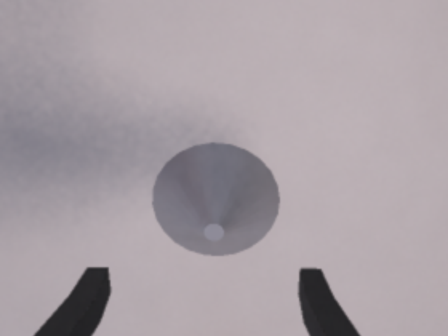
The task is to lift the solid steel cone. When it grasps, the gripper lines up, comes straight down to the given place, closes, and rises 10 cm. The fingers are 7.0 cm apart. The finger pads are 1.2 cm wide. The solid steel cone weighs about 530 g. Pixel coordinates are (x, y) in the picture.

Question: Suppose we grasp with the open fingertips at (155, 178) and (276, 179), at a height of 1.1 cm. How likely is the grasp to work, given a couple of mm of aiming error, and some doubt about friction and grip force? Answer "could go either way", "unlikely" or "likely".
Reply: unlikely
